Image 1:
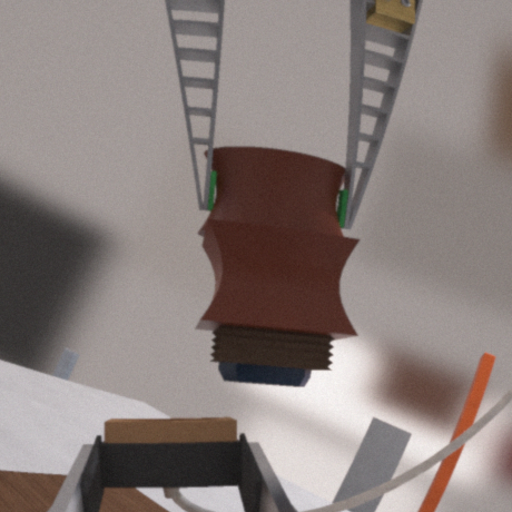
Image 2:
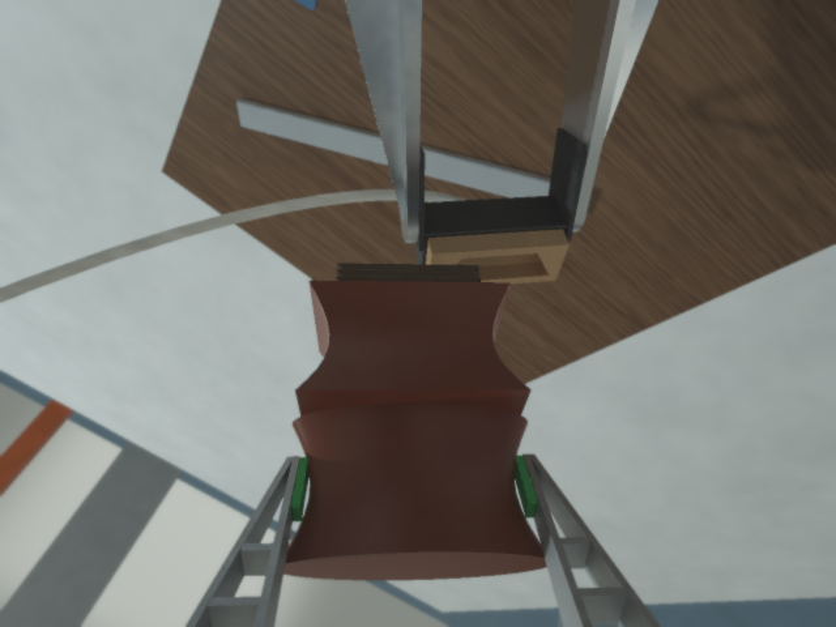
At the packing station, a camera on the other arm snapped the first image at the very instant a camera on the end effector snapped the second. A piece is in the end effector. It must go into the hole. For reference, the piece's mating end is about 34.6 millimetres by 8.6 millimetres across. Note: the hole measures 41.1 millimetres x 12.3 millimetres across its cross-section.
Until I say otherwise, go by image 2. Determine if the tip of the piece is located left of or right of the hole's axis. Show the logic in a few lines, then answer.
Leading end at (407, 273), hole at (497, 268)
Gap along the axis ≈ 12.4 mm
Pushed straight in, it lands at (402, 243)
Its miss has a component of 86.5 px left
Scale that way ≈ 3.0 px/mm
Offset = 86.5 / 3.0 = 28.8 mm
Final answer: left
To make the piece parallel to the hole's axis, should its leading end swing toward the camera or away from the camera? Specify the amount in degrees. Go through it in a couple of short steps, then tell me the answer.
Leading end at (407, 273)
50 mm back along its center line: (411, 418)
If it were straight, that would be at (432, 422)
The difference has a component of 6.6 px toward the camera
At about 1.81 px/mm, that's 6.6 / 1.81 = 3.6 mm
Its tail end leans asin(3.6 / 50) = 4° that way, so its leading end points away from the camera
Final answer: toward, 4 deg
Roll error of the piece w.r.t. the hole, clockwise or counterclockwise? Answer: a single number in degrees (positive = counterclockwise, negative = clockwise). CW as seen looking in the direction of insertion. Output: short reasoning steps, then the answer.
Across its leading end, its midline runs from (359, 272) to (454, 273)
Matched to the hole, that would run from (359, 272) to (454, 273)
So it's rolled about 0°
Final answer: 0
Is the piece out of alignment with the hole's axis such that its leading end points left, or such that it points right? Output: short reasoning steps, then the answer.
Leading end at (407, 273)
50 mm back along its center line: (411, 418)
If it were straight, that would be at (432, 422)
The difference has a component of 18.3 px left
At about 3.99 px/mm, that's 18.3 / 3.99 = 4.6 mm
Its tail end leans asin(4.6 / 50) = 5° that way, so its leading end points right
Final answer: right
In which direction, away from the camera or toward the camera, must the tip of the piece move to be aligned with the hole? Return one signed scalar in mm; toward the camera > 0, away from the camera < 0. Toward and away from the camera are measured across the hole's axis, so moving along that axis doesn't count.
-23.3
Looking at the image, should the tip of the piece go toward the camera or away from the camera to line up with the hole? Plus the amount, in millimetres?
away, 23.3 mm
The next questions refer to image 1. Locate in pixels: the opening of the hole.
(170, 419)
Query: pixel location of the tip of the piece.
(267, 384)
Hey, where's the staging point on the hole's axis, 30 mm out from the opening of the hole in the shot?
(169, 340)
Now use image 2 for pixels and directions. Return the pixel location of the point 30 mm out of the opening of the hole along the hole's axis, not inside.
(518, 338)
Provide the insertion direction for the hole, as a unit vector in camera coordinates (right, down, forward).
[-0.14, -0.79, 0.59]
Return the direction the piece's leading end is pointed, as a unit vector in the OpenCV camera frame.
[-0.03, -0.77, 0.64]
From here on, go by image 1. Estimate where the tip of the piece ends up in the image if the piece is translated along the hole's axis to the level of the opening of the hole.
(267, 420)
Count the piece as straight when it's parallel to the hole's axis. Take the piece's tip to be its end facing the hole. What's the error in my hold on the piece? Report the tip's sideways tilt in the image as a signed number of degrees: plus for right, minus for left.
-6°
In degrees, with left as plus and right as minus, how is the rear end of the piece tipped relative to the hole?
-6°
